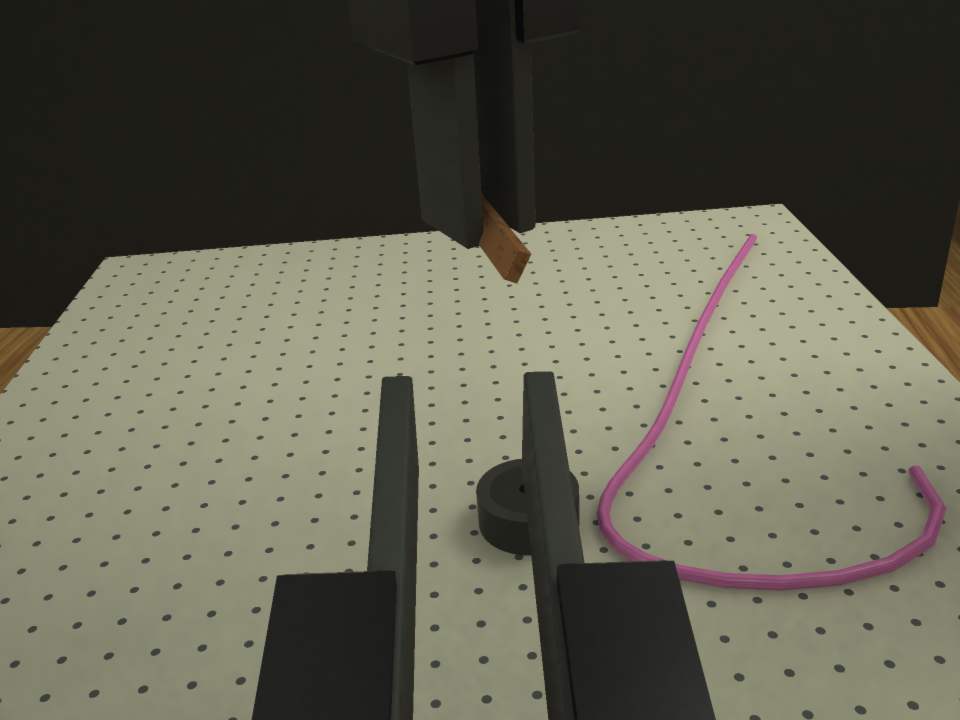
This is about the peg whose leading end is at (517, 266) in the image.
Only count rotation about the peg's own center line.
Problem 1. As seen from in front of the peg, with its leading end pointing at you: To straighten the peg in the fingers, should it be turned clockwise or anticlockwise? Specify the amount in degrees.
anticlockwise, 28 degrees

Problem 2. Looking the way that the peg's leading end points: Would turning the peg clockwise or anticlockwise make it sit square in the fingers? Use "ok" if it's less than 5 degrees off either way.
clockwise

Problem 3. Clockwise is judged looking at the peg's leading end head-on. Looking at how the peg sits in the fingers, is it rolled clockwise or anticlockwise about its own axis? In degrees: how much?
clockwise, 28 degrees

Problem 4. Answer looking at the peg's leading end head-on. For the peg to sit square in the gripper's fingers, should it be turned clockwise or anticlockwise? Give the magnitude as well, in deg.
anticlockwise, 28 degrees
